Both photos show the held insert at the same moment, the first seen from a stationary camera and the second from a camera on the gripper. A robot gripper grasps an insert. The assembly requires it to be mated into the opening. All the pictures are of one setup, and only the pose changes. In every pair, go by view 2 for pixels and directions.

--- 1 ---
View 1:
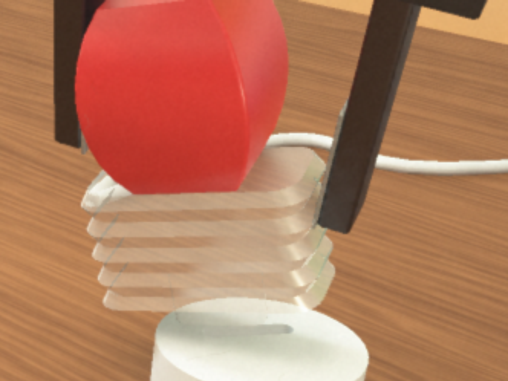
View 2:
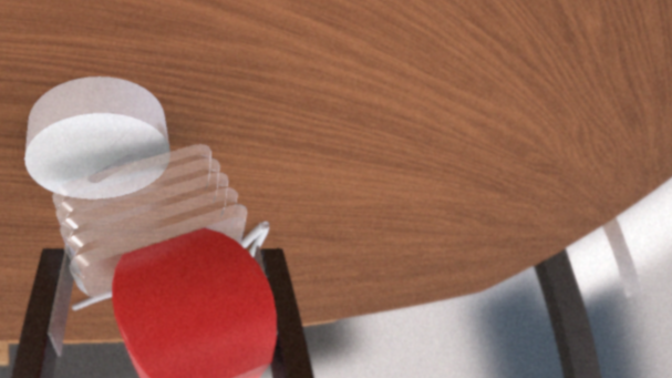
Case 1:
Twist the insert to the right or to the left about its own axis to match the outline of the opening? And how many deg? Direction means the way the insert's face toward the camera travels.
left, 35.5°
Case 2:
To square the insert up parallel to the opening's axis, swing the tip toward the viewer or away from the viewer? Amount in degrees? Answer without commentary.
toward, 10.0°
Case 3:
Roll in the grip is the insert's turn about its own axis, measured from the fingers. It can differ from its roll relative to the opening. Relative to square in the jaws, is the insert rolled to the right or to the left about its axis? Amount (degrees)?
left, 2.6°
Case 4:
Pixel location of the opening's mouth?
(112, 169)
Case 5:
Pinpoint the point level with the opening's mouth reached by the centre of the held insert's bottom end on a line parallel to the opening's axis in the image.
(126, 158)

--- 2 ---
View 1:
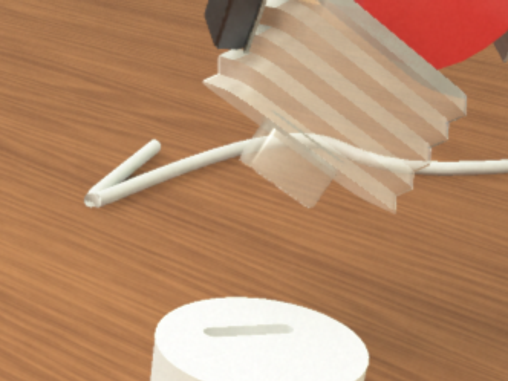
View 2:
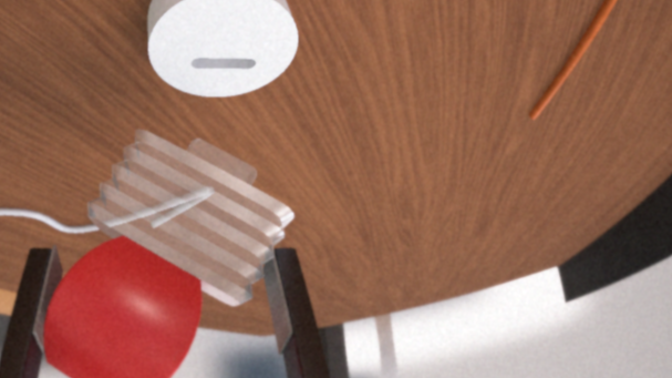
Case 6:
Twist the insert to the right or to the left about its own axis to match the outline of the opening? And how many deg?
right, 0.2°
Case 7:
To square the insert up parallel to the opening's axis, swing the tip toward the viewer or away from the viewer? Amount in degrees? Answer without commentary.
away, 0.9°
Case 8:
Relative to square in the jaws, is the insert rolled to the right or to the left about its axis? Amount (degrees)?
left, 2.3°
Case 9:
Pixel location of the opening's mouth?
(223, 63)
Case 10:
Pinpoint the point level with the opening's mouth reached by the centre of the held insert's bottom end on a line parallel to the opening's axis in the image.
(213, 72)

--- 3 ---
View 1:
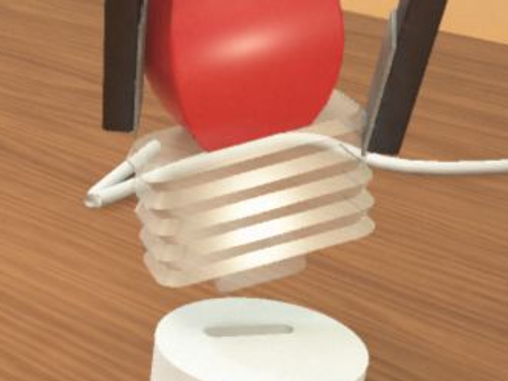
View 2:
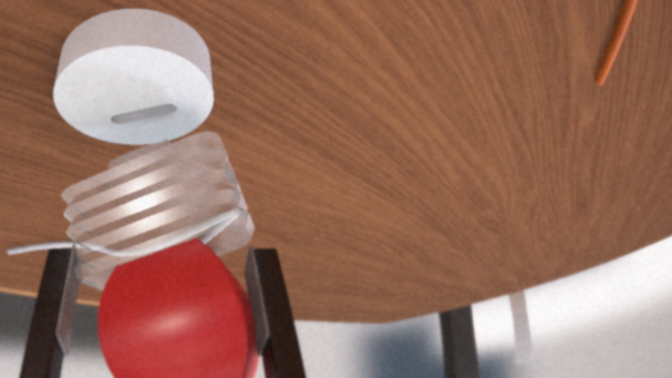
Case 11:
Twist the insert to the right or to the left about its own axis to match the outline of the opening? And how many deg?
left, 0.1°
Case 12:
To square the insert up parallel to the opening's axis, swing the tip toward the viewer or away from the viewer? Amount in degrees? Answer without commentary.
toward, 4.5°
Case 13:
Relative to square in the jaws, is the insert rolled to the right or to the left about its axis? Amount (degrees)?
left, 19.7°
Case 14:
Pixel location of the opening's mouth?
(143, 114)
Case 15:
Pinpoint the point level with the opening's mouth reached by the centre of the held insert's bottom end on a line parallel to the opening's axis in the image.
(139, 124)

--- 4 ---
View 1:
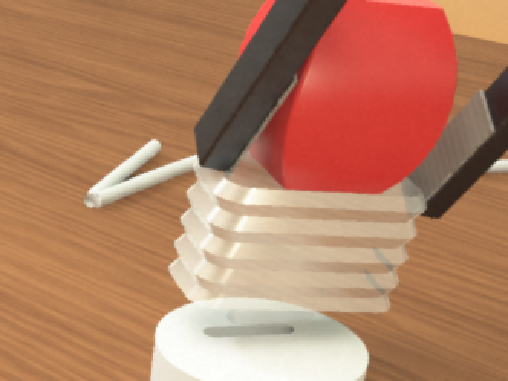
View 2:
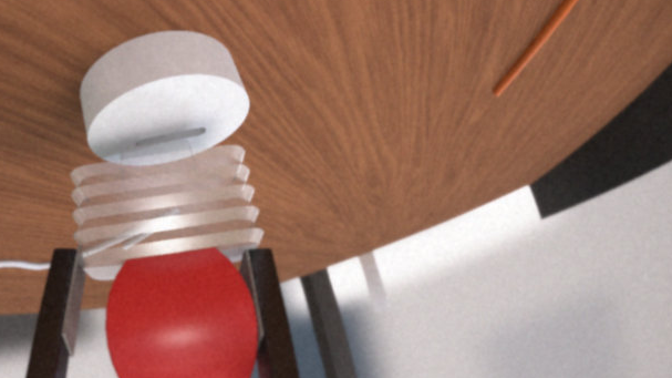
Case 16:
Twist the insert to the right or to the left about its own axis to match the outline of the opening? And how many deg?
right, 2.9°
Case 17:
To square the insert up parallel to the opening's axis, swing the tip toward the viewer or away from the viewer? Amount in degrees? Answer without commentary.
toward, 4.0°
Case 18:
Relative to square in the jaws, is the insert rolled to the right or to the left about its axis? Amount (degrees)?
left, 3.0°
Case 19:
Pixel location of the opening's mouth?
(171, 137)
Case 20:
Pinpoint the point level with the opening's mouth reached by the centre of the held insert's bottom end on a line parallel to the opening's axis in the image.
(154, 143)

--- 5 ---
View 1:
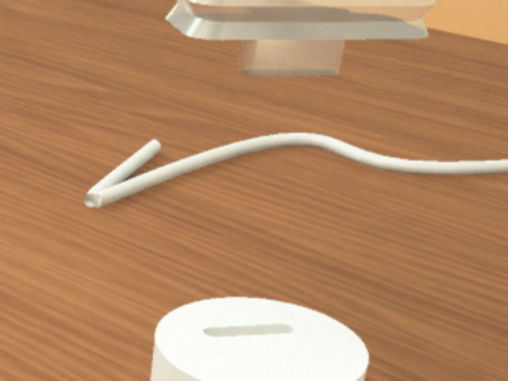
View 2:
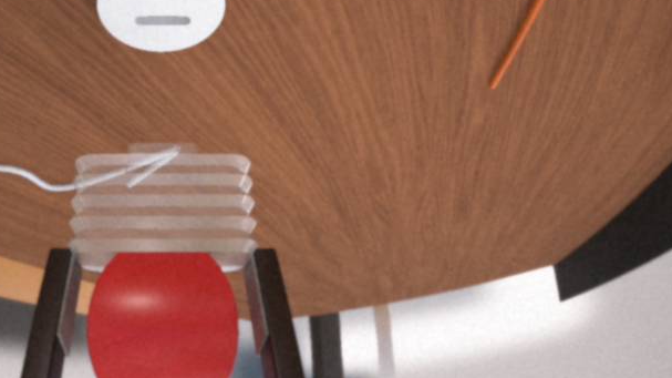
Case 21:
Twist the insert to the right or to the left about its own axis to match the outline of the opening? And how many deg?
0.0°
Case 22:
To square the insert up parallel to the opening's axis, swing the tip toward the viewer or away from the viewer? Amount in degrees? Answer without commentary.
0.0°
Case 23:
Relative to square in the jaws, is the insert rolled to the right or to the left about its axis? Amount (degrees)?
0.0°
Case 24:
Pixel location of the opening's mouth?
(162, 20)
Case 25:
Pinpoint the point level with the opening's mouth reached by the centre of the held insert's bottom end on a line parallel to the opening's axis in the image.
(162, 20)
